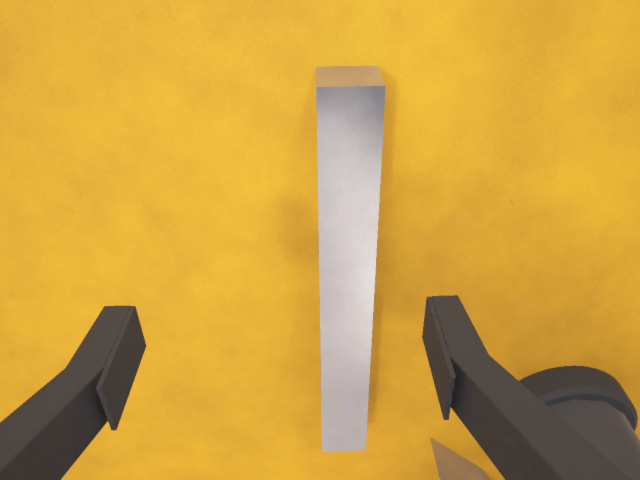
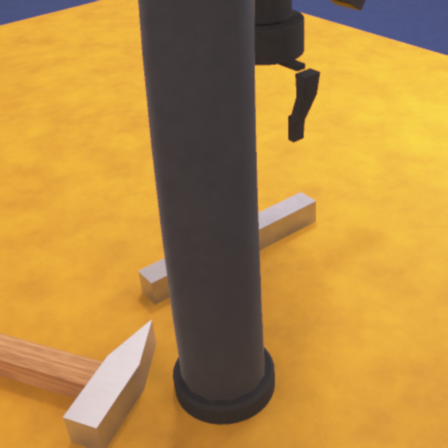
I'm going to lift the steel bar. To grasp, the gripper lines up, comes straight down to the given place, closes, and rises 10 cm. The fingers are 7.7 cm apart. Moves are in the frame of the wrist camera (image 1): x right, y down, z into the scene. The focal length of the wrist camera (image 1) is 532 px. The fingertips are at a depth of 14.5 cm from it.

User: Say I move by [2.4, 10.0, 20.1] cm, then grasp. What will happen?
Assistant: It swings in the fingers, since they grip too far from its center of mass.

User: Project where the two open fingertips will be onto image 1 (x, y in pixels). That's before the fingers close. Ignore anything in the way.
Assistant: [282, 430] and [400, 426]

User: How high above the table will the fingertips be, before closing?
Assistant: 1.1 cm

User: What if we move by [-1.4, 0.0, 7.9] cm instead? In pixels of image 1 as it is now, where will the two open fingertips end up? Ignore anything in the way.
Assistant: [171, 295] and [353, 289]

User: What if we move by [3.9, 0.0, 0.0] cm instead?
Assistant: [282, 325] and [565, 317]
